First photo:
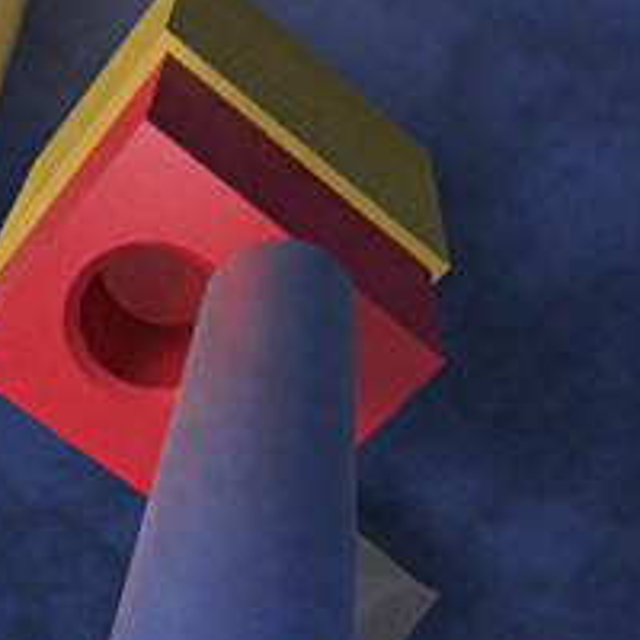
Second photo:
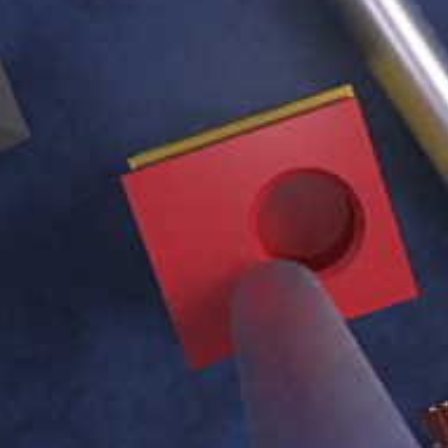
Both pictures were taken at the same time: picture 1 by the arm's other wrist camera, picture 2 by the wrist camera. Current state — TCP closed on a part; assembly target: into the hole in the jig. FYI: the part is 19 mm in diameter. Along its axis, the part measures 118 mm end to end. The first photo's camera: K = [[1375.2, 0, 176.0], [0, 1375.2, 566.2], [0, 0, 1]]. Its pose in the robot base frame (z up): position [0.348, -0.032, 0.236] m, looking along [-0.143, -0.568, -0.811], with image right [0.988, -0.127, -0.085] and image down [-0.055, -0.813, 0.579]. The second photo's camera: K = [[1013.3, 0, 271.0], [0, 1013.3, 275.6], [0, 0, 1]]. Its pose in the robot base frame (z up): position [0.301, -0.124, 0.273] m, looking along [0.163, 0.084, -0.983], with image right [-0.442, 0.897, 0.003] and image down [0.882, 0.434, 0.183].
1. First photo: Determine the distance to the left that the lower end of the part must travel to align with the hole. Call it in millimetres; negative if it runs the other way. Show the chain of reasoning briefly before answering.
Tip at [280, 313], hole at [152, 327]
Gap along the axis ≈ 3.2 mm
Pushed straight in, it lands at [280, 302]
Its miss has a component of 123.1 px to the right
Scale that way ≈ 8.0 px/mm
Offset = 123.1 / 8.0 = 15.4 mm
Final answer: +15.4

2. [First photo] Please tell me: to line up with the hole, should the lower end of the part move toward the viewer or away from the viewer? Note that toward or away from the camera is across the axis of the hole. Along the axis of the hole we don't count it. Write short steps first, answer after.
Tip at [280, 313], hole at [152, 327]
Gap along the axis ≈ 3.2 mm
Pushed straight in, it lands at [280, 302]
Its miss has a component of 42.9 px toward the viewer
Scale that way ≈ 7.36 px/mm
Offset = 42.9 / 7.36 = 5.8 mm
Final answer: Away

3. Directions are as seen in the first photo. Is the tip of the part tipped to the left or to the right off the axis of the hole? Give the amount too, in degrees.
Right, 2°

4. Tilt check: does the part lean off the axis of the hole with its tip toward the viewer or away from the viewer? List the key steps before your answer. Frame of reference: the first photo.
If it were straight, the part would be seen about 25° from end-on
It's seen about 21° from end-on
Its rear end leans 25 - 21 = 4° toward the viewer, so its tip points away from the viewer
Final answer: Away
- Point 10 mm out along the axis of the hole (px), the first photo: [144, 364]
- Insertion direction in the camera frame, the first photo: [0.09, -0.58, 0.81]
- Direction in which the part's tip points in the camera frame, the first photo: [0.12, -0.52, 0.84]
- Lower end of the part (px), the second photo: [278, 307]
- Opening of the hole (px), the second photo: [306, 226]
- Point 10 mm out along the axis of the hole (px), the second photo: [308, 233]
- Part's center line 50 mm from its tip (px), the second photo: [305, 383]
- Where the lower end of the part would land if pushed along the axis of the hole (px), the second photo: [278, 304]
